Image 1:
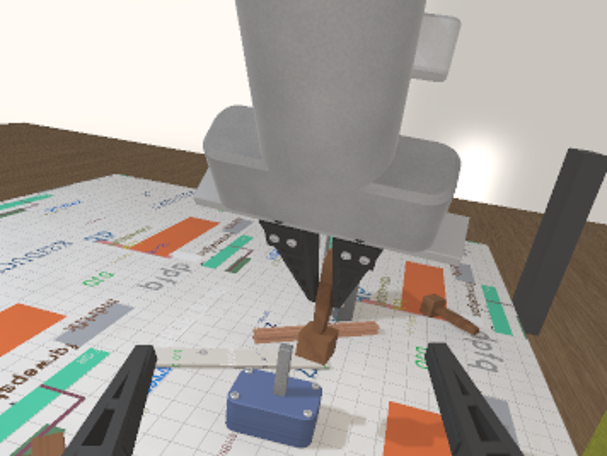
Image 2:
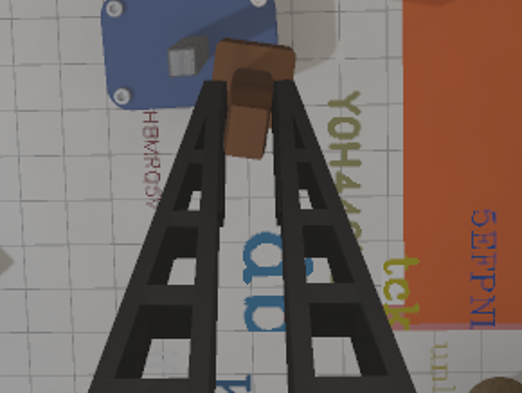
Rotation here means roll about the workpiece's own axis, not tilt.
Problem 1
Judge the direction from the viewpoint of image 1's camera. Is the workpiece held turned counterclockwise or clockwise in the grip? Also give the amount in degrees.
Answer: Clockwise, 8.0 degrees

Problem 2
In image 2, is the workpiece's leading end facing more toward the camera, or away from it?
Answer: Away
